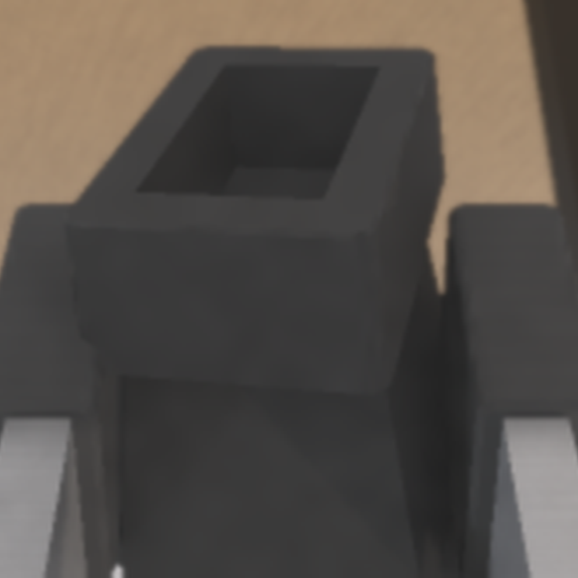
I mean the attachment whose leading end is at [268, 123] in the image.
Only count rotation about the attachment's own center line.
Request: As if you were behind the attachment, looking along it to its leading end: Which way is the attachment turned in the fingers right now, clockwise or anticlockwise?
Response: Anticlockwise
